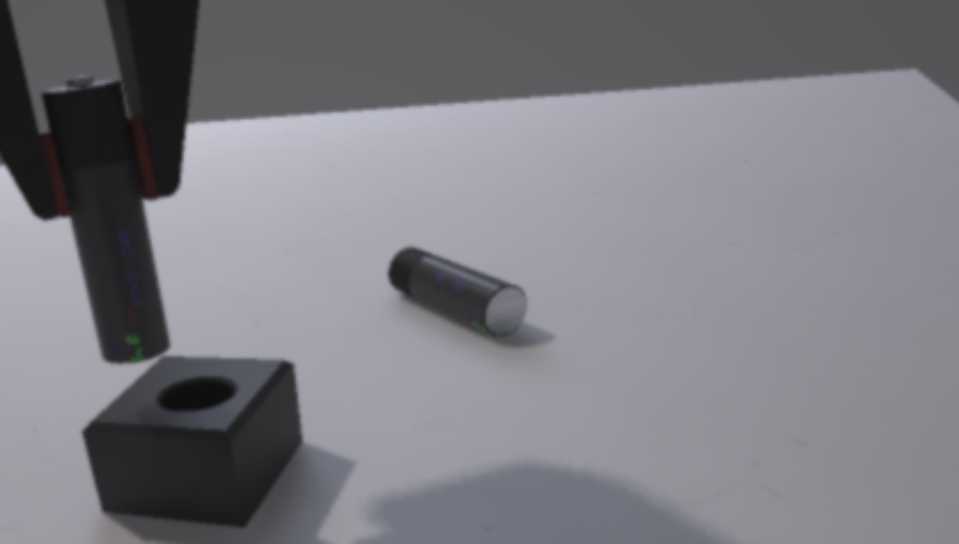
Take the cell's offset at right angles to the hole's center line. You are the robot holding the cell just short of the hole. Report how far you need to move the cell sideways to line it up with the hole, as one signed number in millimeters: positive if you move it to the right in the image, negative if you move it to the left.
+11 mm
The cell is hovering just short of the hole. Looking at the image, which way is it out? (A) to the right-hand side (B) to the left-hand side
B
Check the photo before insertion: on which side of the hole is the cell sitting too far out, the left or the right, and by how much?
The left, 11 mm
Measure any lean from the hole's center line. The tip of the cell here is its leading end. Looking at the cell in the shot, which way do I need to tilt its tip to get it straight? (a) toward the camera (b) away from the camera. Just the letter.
b
